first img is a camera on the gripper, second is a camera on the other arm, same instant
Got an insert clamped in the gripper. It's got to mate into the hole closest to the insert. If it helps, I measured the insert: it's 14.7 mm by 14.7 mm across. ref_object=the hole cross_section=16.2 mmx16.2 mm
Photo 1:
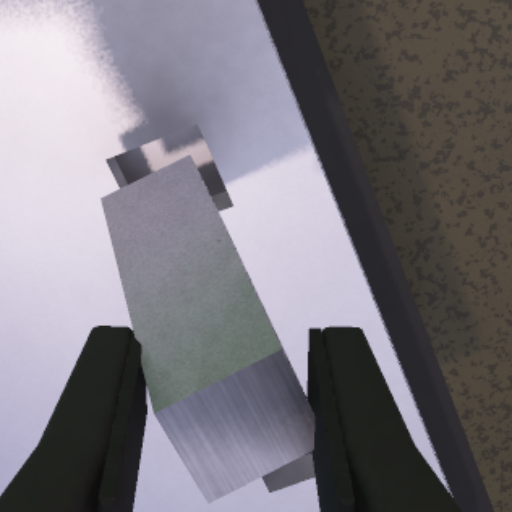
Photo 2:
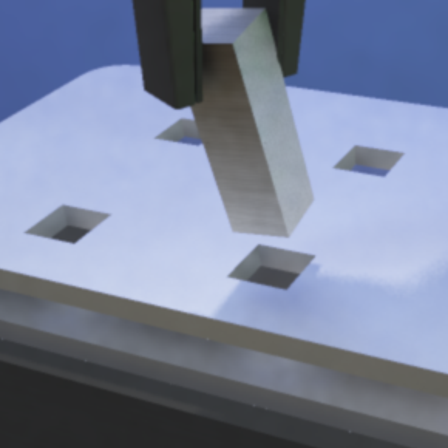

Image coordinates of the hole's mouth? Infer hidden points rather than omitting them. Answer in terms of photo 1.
(170, 183)

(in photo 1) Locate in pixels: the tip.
(165, 214)

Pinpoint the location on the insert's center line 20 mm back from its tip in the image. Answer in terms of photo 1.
(192, 287)

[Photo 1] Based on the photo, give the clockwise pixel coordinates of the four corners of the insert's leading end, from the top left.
(100, 198), (190, 154), (227, 229), (141, 272)

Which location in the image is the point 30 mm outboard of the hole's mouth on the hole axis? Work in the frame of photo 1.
(171, 280)

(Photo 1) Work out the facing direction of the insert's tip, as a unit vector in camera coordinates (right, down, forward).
[-0.24, -0.38, 0.90]

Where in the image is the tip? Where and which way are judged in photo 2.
(274, 215)

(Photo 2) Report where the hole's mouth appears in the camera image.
(271, 266)

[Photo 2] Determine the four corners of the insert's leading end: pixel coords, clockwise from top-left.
(259, 194), (314, 199), (289, 237), (232, 232)

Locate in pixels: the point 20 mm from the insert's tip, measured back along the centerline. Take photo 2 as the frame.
(252, 142)

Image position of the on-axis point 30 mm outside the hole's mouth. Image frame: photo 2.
(259, 152)

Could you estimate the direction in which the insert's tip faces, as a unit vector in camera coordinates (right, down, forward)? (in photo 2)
[0.17, 0.73, 0.66]

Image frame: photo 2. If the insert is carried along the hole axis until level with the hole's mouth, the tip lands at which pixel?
(279, 267)

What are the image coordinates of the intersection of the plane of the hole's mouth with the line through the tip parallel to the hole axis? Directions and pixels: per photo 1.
(165, 173)

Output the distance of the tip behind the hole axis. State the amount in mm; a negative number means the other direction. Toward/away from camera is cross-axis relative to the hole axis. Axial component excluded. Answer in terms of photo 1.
-1.8

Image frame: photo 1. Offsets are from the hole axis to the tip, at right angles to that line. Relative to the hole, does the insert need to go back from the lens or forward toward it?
Back from the lens, 1.8 mm.

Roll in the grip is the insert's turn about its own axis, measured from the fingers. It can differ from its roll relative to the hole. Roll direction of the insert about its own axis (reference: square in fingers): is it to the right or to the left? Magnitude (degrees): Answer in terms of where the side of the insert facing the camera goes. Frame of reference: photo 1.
left, 23°

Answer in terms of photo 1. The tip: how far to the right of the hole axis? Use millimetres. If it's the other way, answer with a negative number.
-0.8

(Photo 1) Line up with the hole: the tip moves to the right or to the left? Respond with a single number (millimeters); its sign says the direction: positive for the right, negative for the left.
0.8

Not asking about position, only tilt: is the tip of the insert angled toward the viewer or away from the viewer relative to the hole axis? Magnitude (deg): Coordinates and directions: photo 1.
toward, 1°

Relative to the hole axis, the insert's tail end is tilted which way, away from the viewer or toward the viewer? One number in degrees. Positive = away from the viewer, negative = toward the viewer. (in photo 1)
1
